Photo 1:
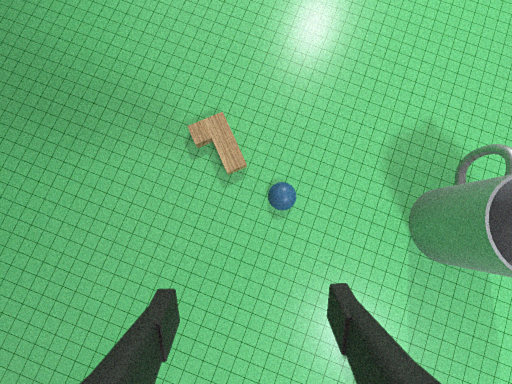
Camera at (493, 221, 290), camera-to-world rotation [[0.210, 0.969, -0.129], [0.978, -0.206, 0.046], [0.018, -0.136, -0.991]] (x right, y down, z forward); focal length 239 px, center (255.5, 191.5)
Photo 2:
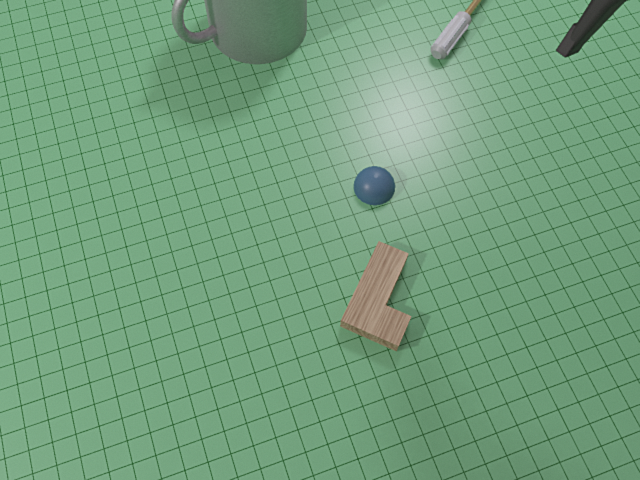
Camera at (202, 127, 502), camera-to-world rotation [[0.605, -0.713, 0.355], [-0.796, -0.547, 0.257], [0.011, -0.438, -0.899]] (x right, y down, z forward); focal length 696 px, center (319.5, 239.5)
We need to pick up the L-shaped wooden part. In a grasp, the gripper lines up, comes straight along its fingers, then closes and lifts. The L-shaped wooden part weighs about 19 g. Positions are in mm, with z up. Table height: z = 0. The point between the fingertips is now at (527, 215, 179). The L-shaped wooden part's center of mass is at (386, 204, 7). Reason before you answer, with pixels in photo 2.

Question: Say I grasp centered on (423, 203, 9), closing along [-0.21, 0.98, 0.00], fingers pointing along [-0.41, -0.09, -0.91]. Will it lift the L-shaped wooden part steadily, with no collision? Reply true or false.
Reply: Open fingertips: (368, 246) and (446, 279)
Their height above the table: 9 mm
Way in: clear.
The fingers overlap it by 7 mm from their tips.
Width at the pads: 26 mm
Once gripped, the pads press on it about 5° from head-on.
Weight: about 19 g
Center of mass: (378, 298)
The pads can hold that.
Answer: true
